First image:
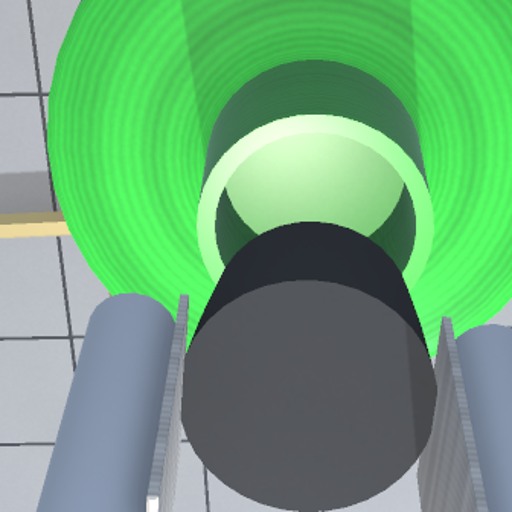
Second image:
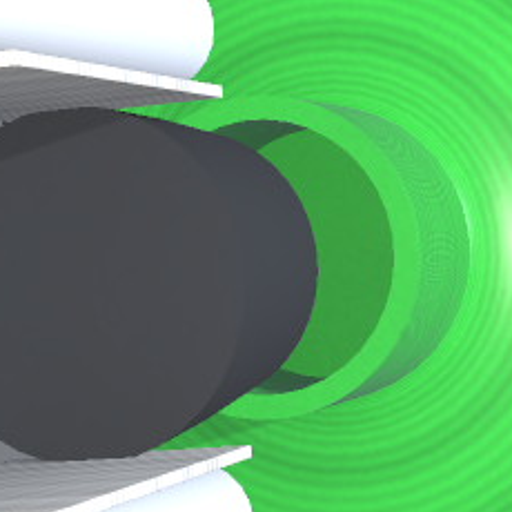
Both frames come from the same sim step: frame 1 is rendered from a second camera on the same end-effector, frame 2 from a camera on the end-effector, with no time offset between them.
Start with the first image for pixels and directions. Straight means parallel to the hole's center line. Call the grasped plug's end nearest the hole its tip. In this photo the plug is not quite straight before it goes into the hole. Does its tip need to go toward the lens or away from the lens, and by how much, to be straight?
Toward the lens, 3°
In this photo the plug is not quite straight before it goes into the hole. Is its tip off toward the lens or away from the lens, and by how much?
Away from the lens, 3°
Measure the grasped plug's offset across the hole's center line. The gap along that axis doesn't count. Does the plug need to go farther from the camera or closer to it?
Closer to the camera, by 1 mm.
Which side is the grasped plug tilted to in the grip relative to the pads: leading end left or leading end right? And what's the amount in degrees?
Right, 2°
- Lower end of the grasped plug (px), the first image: (312, 316)
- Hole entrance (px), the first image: (315, 229)
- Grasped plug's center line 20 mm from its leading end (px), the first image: (308, 391)
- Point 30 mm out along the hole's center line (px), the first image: (317, 334)
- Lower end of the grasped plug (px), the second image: (188, 267)
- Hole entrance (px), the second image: (260, 256)
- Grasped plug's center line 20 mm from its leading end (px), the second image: (88, 283)
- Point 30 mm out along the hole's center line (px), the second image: (149, 264)
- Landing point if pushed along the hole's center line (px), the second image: (271, 261)
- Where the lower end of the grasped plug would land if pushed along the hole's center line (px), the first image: (311, 236)
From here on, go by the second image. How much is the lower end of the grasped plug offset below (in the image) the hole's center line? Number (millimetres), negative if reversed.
+1
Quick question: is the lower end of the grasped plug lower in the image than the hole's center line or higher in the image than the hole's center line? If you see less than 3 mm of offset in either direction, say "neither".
neither
